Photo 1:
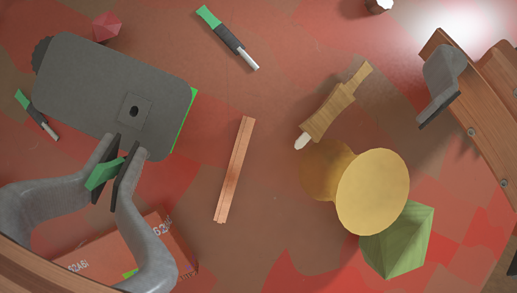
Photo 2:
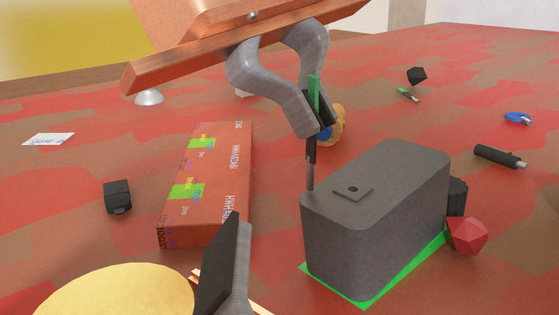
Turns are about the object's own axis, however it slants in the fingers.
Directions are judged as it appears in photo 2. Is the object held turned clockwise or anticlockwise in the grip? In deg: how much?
16° clockwise
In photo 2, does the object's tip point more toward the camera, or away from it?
away
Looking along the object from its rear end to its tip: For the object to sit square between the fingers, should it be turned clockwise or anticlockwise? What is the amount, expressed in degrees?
16° anticlockwise
